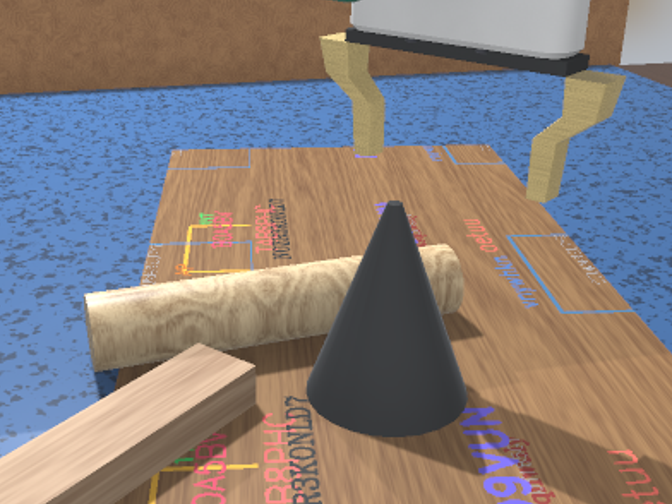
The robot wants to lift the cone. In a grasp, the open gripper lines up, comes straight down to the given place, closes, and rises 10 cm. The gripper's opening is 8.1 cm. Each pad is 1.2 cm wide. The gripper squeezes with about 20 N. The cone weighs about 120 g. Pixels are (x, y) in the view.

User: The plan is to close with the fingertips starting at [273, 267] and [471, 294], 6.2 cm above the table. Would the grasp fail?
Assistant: Yes.
